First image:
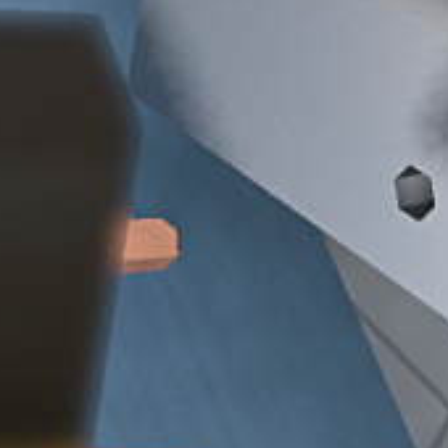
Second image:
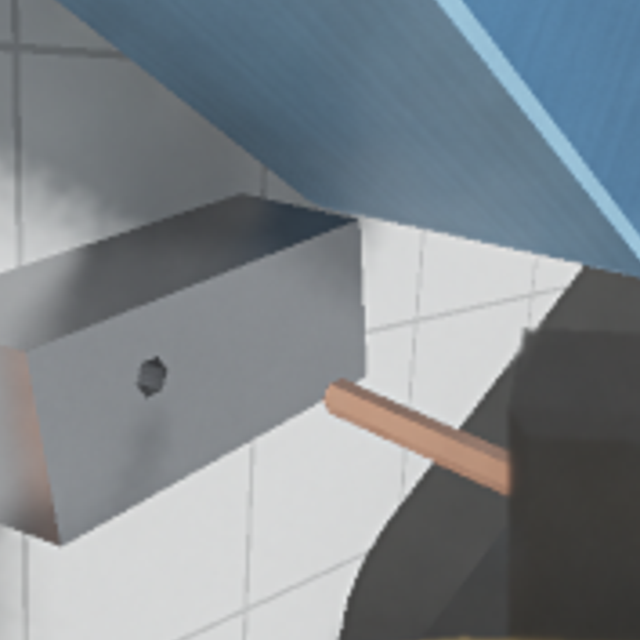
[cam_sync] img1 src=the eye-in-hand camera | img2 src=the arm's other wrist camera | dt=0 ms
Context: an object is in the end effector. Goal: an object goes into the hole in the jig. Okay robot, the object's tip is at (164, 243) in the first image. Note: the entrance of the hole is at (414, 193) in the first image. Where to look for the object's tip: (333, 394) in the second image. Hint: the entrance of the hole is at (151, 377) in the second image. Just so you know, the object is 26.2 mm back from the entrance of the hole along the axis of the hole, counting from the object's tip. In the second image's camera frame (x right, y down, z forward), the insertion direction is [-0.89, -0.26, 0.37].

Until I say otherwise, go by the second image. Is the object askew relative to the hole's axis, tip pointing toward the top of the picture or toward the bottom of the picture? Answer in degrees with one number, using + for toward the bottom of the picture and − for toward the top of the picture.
-7
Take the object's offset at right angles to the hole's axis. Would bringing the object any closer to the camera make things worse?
No
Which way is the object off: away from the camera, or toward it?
away
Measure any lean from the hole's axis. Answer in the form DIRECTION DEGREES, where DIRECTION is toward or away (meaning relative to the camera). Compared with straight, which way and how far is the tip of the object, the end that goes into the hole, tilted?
toward 5
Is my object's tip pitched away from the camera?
No.
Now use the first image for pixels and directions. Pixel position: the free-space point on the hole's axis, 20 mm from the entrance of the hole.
(251, 232)
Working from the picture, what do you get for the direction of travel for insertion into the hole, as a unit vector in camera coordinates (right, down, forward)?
[0.90, -0.18, 0.41]
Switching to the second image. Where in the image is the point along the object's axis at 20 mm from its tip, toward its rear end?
(467, 455)
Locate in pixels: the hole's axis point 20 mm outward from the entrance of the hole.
(272, 413)
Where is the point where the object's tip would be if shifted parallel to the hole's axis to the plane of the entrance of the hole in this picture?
(174, 349)
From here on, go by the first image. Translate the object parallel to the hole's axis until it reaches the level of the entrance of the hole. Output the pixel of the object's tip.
(377, 193)
